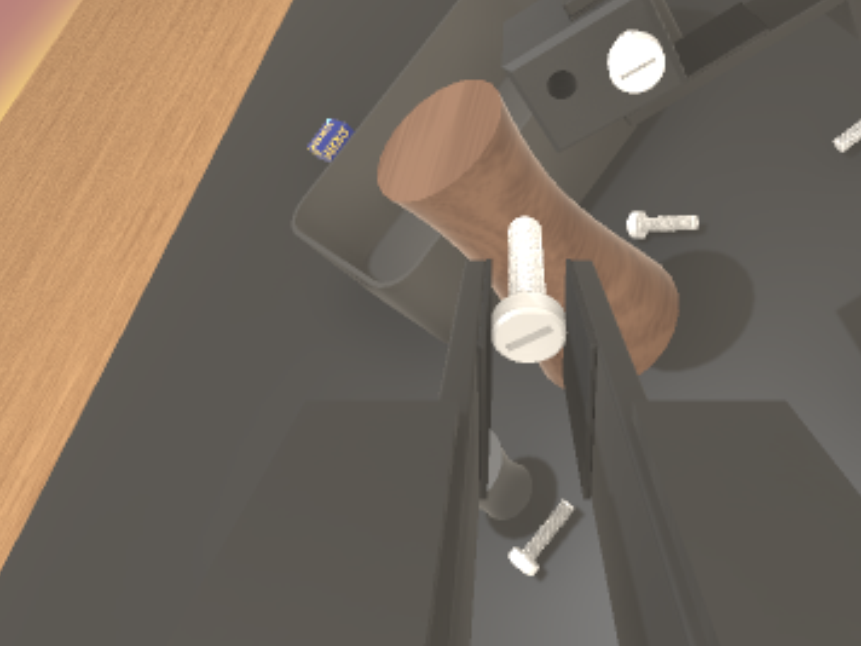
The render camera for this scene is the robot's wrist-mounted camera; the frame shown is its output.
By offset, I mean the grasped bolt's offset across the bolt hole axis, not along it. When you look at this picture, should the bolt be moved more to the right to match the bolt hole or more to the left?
right

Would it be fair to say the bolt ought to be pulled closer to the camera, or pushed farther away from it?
pulled
